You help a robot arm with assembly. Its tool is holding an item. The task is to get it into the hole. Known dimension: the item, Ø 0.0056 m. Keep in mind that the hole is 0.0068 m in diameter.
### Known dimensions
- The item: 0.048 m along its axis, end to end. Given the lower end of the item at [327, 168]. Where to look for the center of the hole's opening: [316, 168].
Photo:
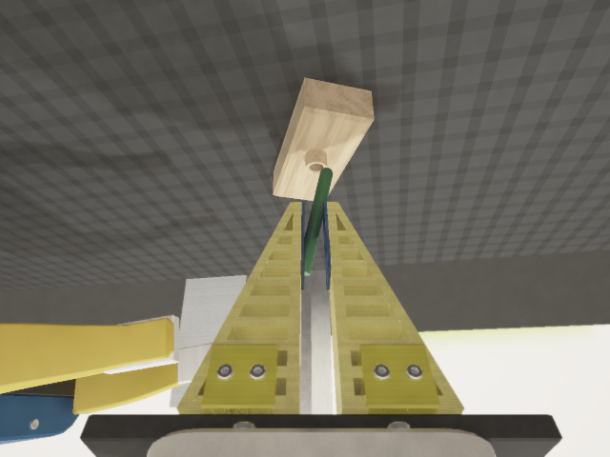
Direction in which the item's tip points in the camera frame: [0.22, -0.90, 0.37]
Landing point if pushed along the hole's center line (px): [326, 139]
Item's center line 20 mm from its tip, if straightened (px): [328, 209]

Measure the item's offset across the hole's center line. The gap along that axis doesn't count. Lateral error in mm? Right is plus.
5.3 mm

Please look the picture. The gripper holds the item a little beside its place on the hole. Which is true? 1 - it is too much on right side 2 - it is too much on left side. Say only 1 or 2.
1

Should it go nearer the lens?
No
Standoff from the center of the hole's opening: 15.6 mm
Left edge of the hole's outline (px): [309, 168]
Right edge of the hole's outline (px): [323, 168]

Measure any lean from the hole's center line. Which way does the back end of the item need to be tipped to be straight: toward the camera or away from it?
The back end needs to be tipped toward the camera.

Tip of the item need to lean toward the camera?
No

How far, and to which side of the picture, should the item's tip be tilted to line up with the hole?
13° to the left
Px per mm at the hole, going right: 2.0
